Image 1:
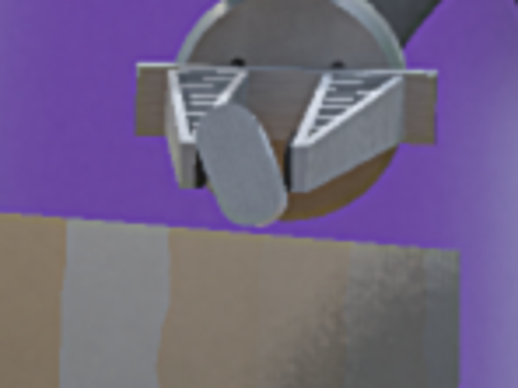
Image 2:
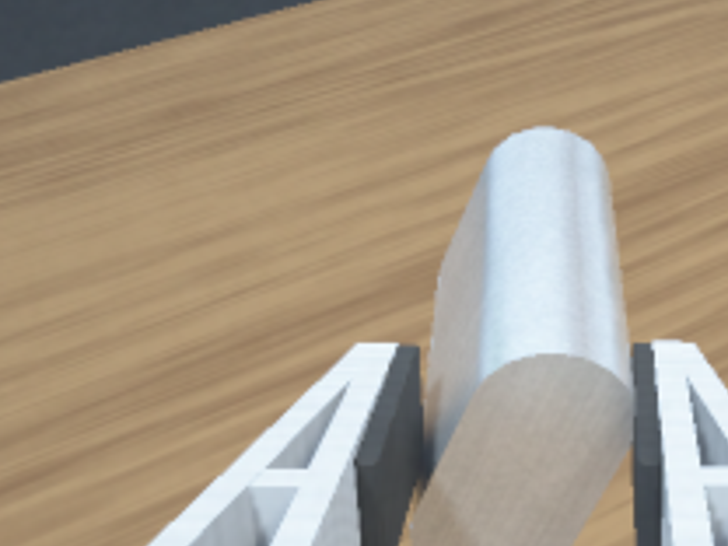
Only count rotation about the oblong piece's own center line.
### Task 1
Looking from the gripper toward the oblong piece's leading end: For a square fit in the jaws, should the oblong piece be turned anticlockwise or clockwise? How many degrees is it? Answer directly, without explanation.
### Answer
Anticlockwise, 24.6°

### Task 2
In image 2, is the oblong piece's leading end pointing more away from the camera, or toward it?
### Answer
Away

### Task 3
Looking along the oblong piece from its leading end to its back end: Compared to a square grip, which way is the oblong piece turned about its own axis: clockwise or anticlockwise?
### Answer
Anticlockwise

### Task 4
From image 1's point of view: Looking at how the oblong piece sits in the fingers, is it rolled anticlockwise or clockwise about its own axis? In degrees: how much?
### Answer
Anticlockwise, 24.6°
